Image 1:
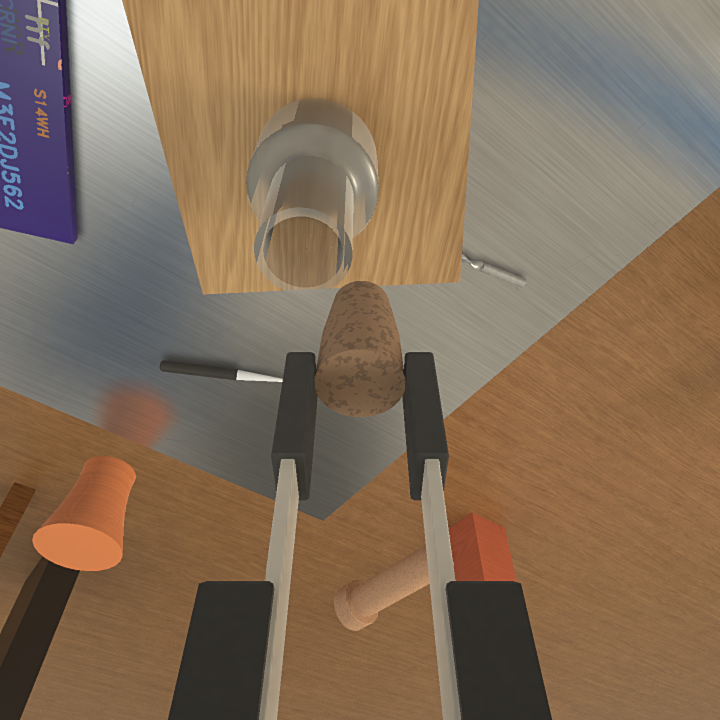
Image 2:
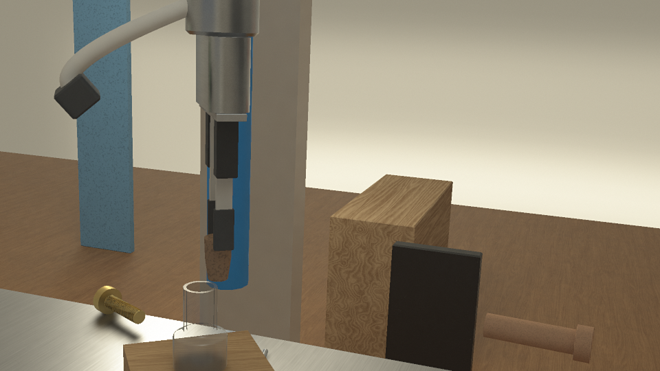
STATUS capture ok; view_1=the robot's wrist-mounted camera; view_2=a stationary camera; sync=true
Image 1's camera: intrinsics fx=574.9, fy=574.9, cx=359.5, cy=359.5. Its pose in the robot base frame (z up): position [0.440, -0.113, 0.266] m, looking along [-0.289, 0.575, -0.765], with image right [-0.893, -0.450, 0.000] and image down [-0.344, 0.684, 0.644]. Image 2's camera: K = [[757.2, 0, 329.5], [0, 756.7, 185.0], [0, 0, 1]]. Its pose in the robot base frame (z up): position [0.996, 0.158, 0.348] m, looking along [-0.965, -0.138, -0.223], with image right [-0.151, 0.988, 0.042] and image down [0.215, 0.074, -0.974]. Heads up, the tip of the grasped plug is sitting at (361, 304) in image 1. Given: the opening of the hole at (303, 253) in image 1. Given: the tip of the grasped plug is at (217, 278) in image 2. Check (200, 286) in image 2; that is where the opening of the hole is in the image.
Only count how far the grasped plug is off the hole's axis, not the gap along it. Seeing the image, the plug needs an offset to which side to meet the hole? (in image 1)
The left
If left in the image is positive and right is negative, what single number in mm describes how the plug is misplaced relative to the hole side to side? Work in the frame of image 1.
-18.4 mm
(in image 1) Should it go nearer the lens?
Yes
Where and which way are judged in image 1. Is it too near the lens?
No
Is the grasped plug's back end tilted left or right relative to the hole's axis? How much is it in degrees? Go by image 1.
1° left
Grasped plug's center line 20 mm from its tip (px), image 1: (360, 344)
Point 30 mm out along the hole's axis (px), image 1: (294, 313)
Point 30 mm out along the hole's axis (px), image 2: (200, 252)
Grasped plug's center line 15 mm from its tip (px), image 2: (218, 261)
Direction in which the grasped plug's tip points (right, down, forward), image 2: [-0.04, 0.97, 0.24]
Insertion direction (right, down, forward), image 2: [-0.04, 0.97, 0.22]
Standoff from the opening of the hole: 0.3 mm
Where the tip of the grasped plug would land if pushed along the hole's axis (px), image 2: (217, 278)
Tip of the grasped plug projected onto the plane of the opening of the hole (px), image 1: (361, 304)
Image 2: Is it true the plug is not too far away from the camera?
No
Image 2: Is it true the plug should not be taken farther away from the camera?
Yes
